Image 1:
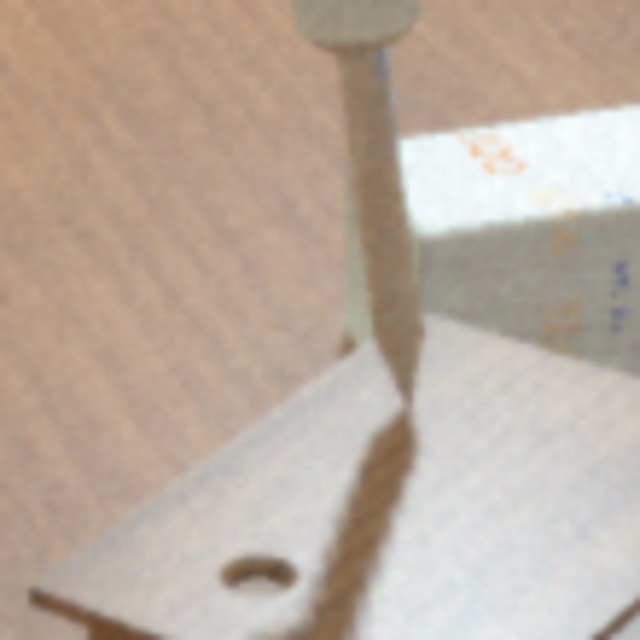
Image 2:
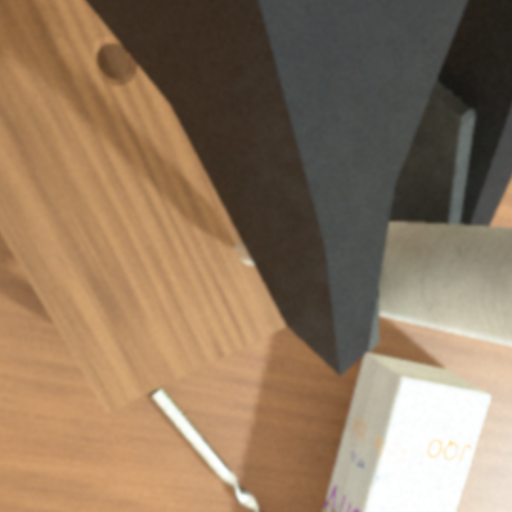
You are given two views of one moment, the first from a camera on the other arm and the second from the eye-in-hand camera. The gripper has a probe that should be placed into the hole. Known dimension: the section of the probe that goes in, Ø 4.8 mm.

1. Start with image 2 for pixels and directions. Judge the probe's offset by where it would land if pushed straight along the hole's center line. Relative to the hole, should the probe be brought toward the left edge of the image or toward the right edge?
It should be brought toward the left edge.

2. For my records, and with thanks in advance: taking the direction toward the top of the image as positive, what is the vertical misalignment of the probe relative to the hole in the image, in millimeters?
-30 mm

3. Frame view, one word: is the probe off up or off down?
down

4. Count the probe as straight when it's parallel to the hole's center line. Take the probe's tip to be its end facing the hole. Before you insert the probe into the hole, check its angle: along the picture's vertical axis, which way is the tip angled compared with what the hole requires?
Down

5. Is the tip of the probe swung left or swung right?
It's swung left.

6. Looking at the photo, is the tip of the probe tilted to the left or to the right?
To the left.
